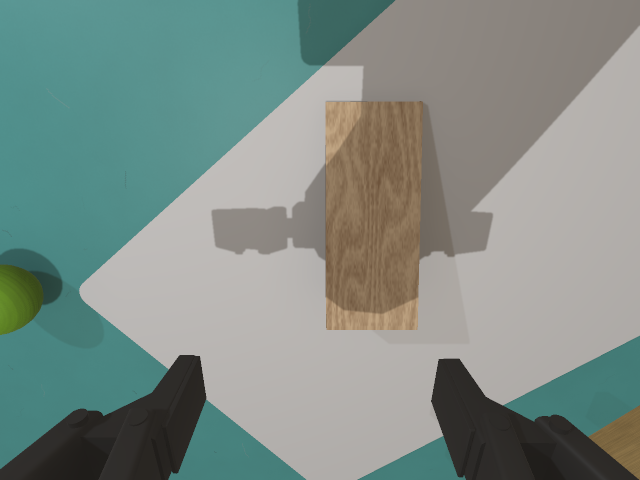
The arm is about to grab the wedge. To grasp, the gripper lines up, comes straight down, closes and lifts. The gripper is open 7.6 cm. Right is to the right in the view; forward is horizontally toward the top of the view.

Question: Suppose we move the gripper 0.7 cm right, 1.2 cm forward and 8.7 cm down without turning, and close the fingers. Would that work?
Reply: No
